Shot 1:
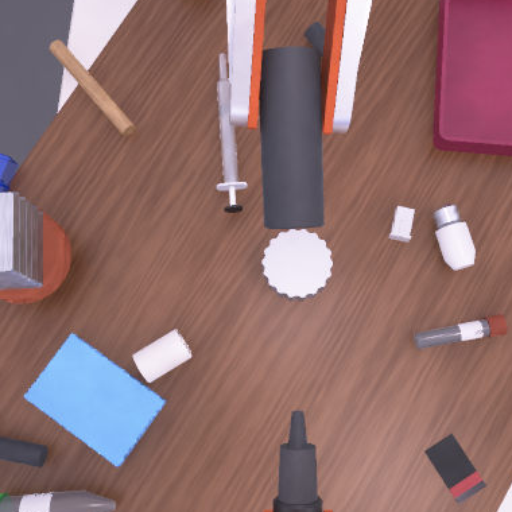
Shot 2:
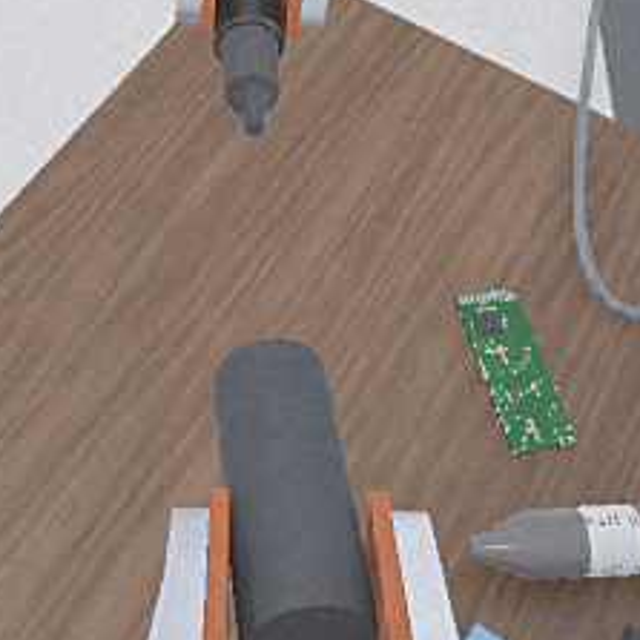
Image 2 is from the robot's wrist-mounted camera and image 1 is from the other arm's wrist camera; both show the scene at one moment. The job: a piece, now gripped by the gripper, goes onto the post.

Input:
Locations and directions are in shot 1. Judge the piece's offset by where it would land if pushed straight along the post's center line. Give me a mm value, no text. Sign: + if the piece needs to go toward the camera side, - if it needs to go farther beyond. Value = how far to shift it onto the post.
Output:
3
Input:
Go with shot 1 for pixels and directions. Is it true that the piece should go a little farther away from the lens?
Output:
No
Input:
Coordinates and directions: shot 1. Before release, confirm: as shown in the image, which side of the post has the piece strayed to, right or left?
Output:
Left
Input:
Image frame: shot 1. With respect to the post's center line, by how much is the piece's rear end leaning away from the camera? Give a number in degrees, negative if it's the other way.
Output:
-9
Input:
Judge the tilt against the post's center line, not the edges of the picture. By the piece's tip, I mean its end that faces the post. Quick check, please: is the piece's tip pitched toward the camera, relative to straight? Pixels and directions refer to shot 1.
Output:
No
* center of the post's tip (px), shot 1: (297,411)
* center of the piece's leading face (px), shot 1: (294,226)
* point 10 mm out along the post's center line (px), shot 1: (297,362)
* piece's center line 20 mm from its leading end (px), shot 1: (291,129)
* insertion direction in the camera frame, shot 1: [0.00, 1.00, -0.02]
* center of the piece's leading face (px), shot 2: (270,381)
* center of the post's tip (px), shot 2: (254,129)
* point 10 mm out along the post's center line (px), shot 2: (257,182)
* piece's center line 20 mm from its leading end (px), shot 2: (291,523)
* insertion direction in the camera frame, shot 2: [-0.04, -0.62, 0.78]
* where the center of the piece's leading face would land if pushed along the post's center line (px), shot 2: (255,150)
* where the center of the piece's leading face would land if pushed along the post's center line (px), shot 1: (294,408)
